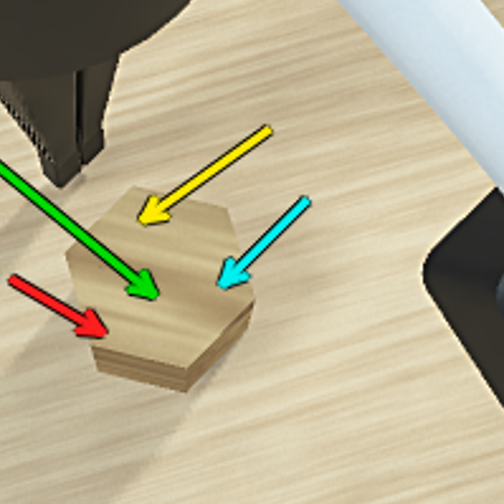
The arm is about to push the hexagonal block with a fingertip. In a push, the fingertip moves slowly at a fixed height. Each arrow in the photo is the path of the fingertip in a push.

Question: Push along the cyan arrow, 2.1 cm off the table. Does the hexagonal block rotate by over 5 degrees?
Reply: Yes.
